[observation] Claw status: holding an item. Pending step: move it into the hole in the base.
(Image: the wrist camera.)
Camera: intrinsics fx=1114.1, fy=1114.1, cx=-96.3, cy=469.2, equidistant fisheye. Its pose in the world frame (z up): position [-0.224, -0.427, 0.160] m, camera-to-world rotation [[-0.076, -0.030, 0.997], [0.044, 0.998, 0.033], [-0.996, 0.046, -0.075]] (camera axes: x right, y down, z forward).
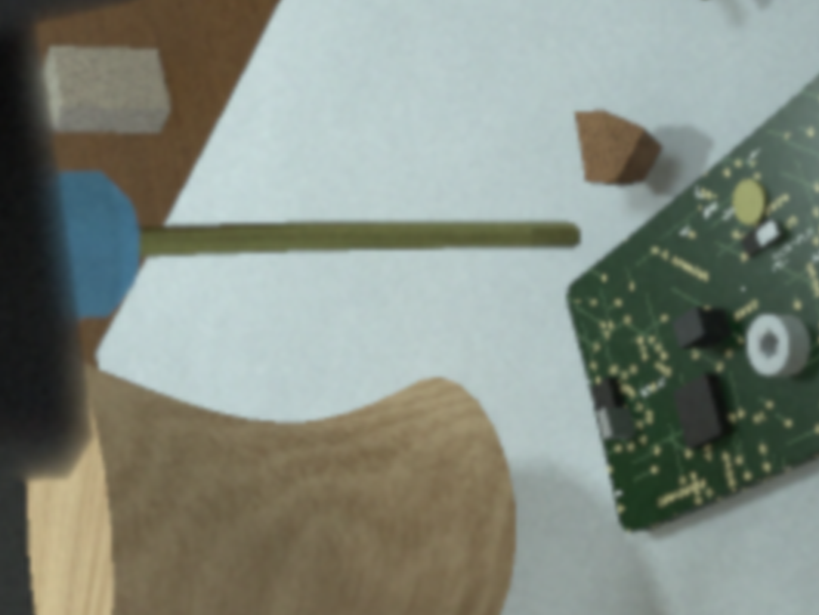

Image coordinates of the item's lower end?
(575, 235)
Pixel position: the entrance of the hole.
(767, 344)
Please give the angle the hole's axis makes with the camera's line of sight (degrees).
41 deg
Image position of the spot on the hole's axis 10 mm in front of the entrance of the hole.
(728, 343)
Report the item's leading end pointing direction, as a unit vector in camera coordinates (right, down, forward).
[0.99, -0.09, 0.09]
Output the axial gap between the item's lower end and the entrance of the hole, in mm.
38.5 mm
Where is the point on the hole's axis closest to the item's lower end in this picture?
(600, 342)
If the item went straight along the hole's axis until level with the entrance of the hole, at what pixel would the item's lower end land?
(743, 248)
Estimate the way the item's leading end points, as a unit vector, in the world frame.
[0.02, -0.04, -1.00]
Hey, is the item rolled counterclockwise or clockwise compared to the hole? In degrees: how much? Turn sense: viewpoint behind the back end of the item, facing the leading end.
Hard to tell from this view: somewhere between 26 deg clockwise and 16 deg counterclockwise. I'd look again from closer, or from another side.
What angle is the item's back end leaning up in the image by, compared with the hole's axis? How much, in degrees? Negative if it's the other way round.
-2
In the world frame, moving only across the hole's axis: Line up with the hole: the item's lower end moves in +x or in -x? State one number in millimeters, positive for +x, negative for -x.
-4.0
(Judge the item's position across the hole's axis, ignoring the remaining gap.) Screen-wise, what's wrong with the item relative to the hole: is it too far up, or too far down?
It's too far up on the screen.
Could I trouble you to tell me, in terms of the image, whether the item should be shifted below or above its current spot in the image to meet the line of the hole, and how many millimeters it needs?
Below, 15.3 mm
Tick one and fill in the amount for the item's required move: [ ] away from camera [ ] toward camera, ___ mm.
Toward camera, 6.1 mm
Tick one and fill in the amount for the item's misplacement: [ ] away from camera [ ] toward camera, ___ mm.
Away from camera, 6.1 mm
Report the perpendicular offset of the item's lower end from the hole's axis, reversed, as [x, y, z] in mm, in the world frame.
[-4.0, 16.0, 0.0]
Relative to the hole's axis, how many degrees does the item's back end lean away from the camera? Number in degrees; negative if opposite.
-1
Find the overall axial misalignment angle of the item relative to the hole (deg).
2 deg
